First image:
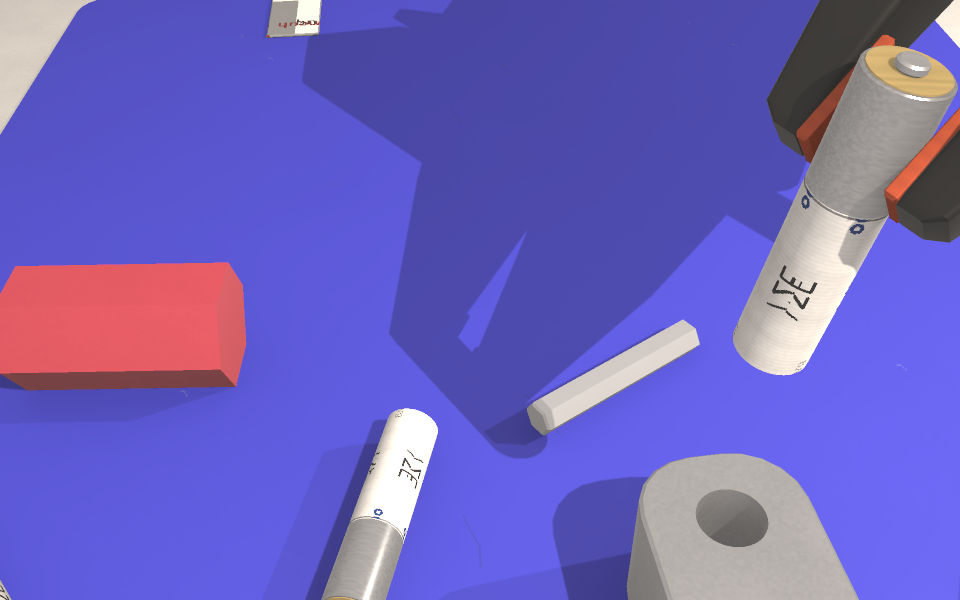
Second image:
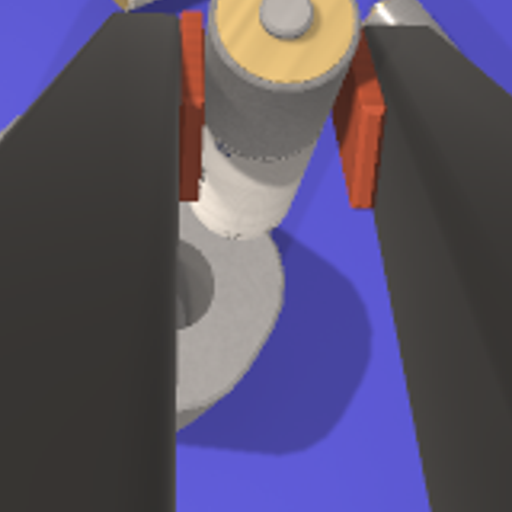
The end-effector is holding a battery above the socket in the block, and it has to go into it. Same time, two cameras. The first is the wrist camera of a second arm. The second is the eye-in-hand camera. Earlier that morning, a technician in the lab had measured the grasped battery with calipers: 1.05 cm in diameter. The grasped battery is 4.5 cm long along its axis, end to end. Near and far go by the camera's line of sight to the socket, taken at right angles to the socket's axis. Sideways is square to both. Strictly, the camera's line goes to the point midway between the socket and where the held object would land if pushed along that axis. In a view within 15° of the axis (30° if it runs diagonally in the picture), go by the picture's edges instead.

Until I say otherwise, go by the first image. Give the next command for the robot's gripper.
Tilt the battery's back end 10 degrees left, pivoting on its leading end. Then push it straight in.
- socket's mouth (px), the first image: [731, 517]
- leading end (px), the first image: [769, 347]
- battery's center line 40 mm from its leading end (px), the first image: [893, 101]
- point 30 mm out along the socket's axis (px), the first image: [763, 384]
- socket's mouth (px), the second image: [169, 283]
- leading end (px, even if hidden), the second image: [240, 187]
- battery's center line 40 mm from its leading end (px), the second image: [279, 38]
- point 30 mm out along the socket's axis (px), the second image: [221, 210]
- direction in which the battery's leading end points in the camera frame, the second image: [-0.04, 0.44, 0.90]
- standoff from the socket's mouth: 37.0 mm
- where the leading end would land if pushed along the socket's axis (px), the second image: [171, 281]
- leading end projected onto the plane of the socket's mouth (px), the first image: [729, 517]
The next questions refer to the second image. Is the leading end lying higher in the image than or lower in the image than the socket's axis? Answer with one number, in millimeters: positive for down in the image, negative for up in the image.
-0.3
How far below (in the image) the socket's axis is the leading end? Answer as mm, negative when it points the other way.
-0.3
